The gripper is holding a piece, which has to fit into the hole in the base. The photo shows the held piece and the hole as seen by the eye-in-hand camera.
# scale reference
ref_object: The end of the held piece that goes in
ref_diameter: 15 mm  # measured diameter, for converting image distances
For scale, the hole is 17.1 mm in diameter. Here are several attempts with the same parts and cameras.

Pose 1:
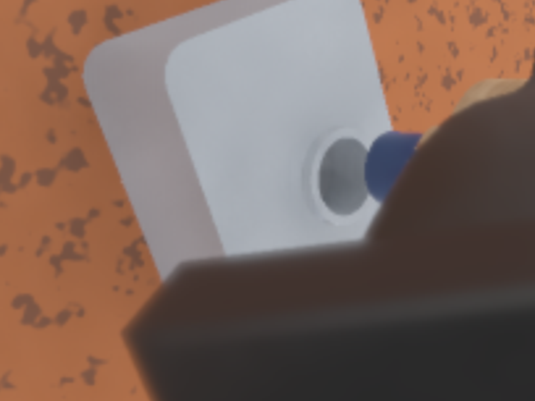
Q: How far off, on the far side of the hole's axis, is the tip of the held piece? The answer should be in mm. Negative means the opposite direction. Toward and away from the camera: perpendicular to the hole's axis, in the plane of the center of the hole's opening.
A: -6.0

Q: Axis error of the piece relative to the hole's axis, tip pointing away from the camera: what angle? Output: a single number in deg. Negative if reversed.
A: -2.5

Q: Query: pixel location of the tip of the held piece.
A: [386, 168]

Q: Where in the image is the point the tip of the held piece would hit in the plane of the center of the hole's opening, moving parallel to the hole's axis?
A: [328, 163]

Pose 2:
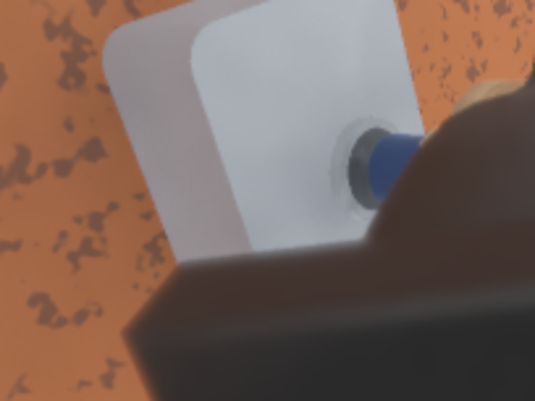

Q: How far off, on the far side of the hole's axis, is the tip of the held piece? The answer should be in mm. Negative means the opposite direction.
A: 0.0

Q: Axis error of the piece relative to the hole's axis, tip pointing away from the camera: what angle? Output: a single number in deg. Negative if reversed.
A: 0.0

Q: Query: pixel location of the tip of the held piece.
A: [391, 170]

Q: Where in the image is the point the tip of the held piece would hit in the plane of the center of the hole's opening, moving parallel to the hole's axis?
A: [376, 168]

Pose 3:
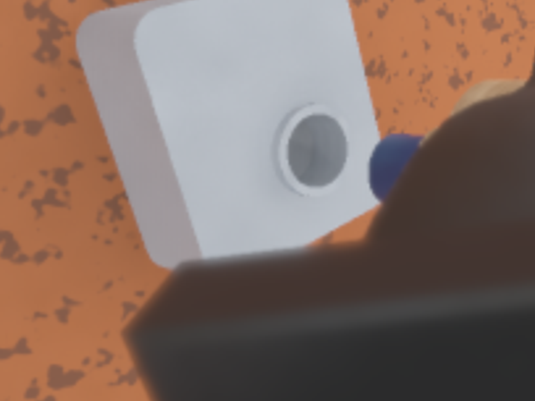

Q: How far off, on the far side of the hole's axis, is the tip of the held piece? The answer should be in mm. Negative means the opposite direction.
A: -5.7

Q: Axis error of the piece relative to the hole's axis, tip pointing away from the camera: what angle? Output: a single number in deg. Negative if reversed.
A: -7.1

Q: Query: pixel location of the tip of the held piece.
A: [391, 170]

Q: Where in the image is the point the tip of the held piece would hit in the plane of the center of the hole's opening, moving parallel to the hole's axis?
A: [296, 159]

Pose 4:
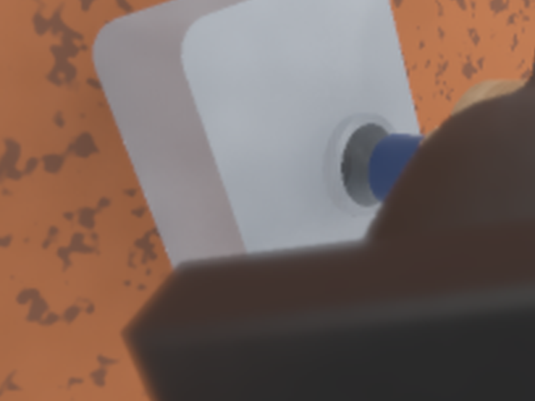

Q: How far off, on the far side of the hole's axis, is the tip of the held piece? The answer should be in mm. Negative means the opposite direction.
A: 1.5

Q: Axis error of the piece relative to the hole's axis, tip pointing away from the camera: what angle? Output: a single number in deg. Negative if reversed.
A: 0.0

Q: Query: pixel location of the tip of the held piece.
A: [391, 170]

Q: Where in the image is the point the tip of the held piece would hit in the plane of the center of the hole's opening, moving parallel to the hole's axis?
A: [374, 168]

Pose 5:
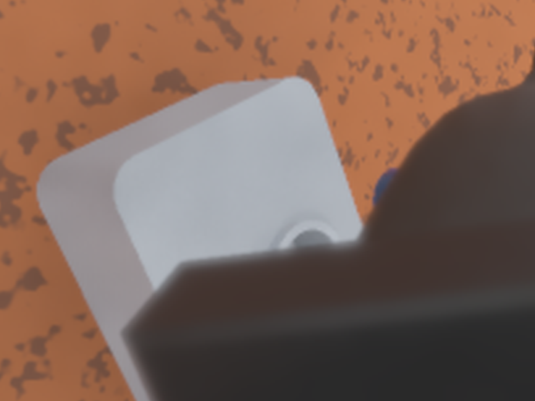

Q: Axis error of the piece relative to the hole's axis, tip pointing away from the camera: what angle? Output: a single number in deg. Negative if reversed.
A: 1.3

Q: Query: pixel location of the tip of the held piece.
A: [396, 204]

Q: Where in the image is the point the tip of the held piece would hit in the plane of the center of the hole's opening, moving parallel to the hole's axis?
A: [313, 203]

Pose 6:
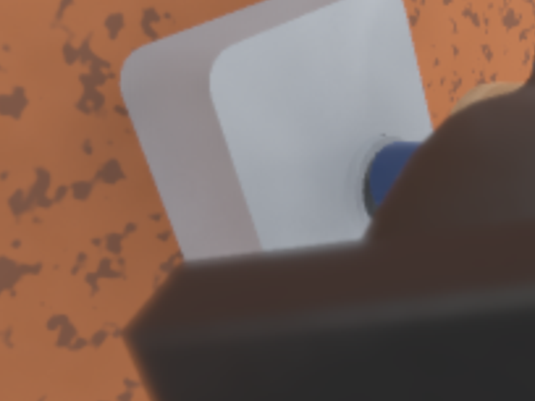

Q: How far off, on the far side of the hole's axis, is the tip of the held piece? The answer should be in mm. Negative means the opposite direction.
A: -1.2

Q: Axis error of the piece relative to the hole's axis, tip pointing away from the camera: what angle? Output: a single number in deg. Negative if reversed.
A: 1.2

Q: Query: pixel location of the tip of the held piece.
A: [393, 178]

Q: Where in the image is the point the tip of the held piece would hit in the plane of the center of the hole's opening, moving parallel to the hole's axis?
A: [387, 177]
